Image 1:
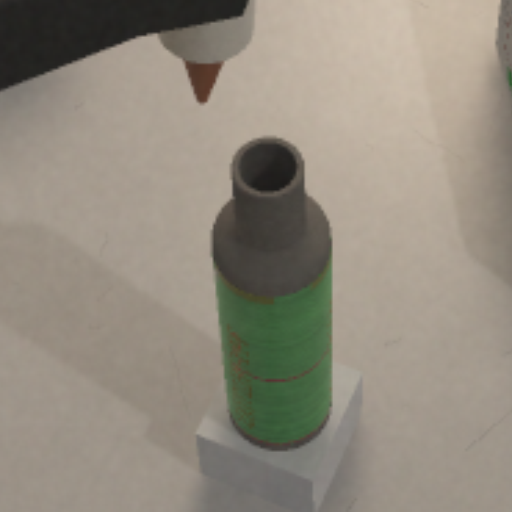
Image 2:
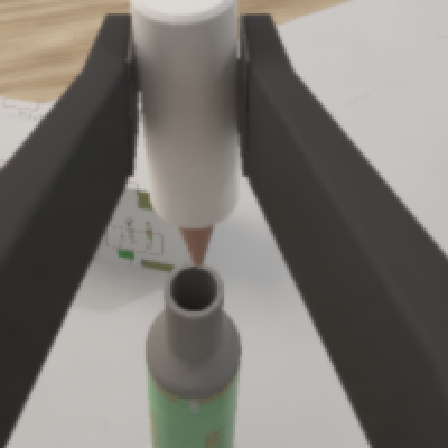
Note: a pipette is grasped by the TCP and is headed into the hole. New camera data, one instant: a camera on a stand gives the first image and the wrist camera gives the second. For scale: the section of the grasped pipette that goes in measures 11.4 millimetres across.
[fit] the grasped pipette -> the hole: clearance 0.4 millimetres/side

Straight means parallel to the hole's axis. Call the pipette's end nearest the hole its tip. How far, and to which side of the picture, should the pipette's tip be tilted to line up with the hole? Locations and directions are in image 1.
4.6° to the right
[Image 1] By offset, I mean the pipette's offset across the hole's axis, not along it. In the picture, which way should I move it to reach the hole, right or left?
right
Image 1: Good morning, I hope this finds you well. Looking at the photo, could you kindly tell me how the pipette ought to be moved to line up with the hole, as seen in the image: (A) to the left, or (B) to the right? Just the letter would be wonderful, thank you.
B
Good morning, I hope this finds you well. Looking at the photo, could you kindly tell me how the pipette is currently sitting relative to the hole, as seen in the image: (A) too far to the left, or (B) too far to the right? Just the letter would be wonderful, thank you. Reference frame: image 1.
A
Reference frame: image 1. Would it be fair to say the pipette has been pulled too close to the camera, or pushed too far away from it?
pulled
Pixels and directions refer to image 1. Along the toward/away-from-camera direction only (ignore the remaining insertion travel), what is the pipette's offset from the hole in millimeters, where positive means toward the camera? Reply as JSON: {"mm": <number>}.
{"mm": 4.3}
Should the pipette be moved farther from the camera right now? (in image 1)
Yes
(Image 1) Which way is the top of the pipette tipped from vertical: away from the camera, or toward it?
away
